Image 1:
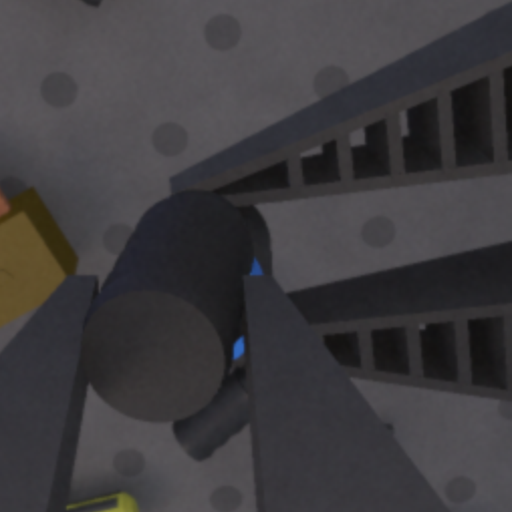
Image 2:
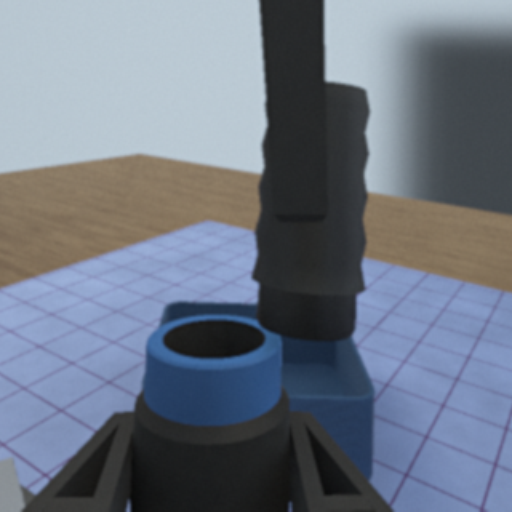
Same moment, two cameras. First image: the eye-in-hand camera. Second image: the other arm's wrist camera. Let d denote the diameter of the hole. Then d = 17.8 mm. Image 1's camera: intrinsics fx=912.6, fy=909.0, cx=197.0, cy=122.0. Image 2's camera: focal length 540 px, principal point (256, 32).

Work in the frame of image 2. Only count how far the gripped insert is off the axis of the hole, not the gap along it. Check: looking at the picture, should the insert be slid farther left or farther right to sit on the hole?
Farther left

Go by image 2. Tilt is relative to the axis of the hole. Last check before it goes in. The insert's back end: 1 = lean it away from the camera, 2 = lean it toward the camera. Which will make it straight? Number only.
2

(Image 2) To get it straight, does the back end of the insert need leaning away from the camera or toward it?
Toward the camera

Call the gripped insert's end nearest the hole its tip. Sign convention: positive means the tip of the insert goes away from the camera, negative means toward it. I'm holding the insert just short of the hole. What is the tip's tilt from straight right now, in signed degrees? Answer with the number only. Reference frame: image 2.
-5

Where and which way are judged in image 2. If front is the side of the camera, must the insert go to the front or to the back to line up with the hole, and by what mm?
To the back, 1 mm.

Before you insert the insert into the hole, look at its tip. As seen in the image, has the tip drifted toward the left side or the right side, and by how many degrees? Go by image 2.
The left side, 4 degrees

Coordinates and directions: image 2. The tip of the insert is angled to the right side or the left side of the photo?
It is angled to the left side.
